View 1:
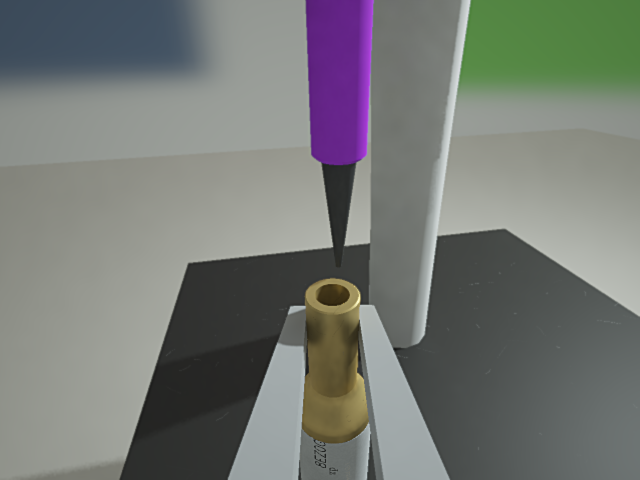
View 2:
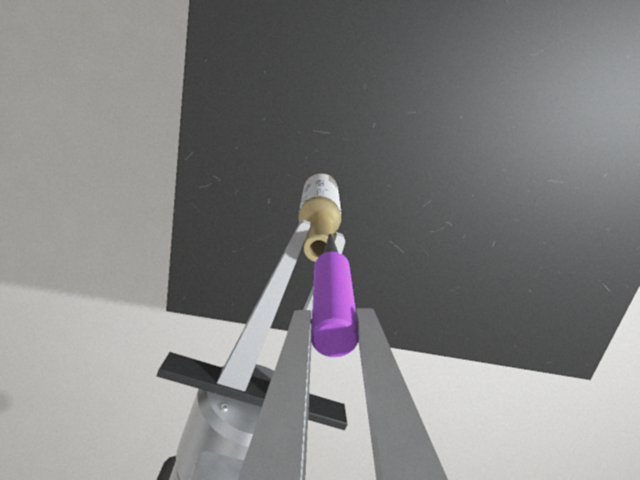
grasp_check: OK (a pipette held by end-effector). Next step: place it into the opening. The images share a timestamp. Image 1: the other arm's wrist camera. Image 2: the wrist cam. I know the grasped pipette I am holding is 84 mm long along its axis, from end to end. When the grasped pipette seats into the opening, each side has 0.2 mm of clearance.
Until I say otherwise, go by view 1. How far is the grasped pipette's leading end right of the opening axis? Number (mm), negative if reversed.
+2
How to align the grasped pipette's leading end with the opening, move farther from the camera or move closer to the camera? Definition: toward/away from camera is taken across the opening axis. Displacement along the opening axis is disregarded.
Closer
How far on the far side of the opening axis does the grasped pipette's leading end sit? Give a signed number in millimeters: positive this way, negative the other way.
+11
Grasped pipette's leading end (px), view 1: (338, 265)
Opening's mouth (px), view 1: (332, 294)
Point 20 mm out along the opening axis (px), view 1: (331, 235)
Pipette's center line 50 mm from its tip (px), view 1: (339, 97)
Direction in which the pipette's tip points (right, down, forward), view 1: [0.02, 0.86, 0.51]
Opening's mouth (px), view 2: (318, 248)
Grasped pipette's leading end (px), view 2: (330, 235)
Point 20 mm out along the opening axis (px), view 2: (318, 265)
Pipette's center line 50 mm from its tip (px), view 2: (332, 283)
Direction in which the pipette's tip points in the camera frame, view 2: [0.00, -0.39, 0.92]
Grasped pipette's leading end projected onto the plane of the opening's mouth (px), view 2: (330, 233)
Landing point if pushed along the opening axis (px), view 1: (338, 273)
